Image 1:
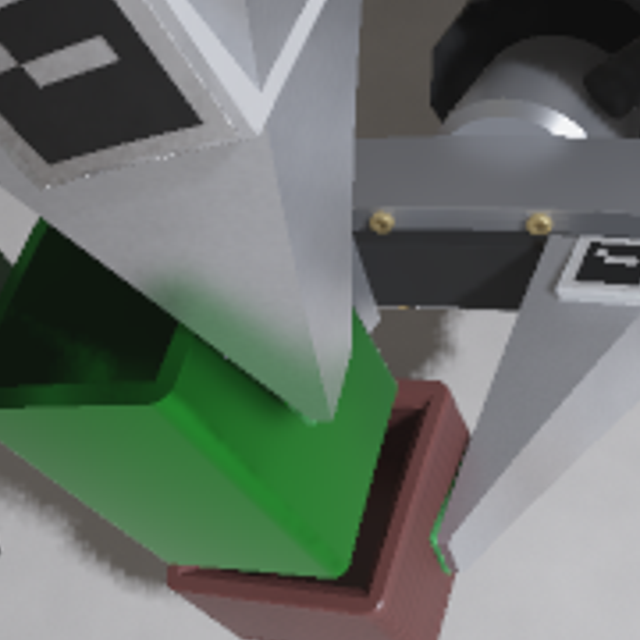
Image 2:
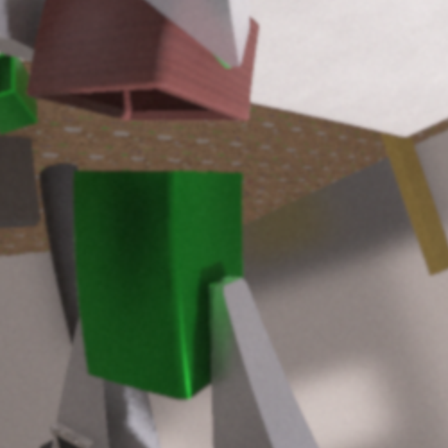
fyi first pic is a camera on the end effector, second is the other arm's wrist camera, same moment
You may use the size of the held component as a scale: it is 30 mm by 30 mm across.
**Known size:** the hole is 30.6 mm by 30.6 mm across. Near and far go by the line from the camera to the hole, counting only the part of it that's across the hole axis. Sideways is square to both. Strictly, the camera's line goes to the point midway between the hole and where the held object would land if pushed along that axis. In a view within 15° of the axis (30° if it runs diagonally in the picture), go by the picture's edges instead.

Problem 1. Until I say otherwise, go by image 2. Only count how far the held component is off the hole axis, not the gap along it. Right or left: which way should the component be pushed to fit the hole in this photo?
It should be pushed to the left.
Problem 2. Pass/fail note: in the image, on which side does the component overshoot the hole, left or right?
Right
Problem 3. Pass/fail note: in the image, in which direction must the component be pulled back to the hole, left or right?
Left
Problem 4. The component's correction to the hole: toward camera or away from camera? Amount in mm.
Toward camera, 1.3 mm.
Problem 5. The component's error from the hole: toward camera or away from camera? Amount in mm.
Away from camera, 1.3 mm.
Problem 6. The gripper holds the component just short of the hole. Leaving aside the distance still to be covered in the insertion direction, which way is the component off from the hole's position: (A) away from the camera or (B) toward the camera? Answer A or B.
A
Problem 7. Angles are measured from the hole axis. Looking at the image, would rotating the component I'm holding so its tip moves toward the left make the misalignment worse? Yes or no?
Yes
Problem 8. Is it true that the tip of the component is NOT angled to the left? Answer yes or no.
no
